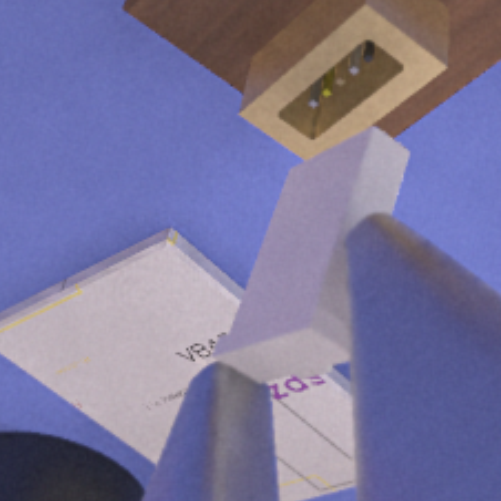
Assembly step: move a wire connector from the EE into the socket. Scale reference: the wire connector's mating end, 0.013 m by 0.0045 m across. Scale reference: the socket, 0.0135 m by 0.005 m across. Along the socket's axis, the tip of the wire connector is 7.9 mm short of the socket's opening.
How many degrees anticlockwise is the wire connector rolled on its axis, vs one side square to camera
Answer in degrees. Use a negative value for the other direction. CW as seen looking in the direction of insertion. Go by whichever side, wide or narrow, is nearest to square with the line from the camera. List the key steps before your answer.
Across its leading end, its midline runs from (329, 146) to (366, 172)
Square to the camera, that would run from (324, 151) to (371, 167)
So it's rolled about 29° clockwise
So: -29
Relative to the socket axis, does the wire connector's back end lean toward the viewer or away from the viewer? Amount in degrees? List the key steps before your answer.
If it were straight, the wire connector would be seen about 44° from end-on
It's seen about 57° from end-on
Its back end leans 57 - 44 = 13° away from the viewer, so its leading end points toward the viewer
So: away, 13°
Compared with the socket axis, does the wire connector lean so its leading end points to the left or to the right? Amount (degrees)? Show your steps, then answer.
Leading end at (347, 159)
20 mm back along its center line: (282, 352)
If it were straight, that would be at (326, 334)
The difference has a component of 41.7 px to the left
At about 12.55 px/mm, that's 41.7 / 12.55 = 3.3 mm
Its back end leans asin(3.3 / 20) = 9° that way, so its leading end points to the right
So: right, 9°
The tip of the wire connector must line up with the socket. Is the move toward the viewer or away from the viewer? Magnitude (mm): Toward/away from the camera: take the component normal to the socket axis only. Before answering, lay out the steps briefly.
Leading end at (347, 159), socket at (338, 92)
Gap along the axis ≈ 7.9 mm
Pushed straight in, it lands at (354, 103)
Its miss has a component of 9.0 px away from the viewer
Scale that way ≈ 7.9 px/mm
Offset = 9.0 / 7.9 = 1.1 mm
So: toward, 1.1 mm
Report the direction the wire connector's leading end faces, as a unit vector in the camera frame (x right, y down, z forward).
[0.33, -0.79, 0.51]
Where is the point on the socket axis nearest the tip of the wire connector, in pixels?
(330, 148)
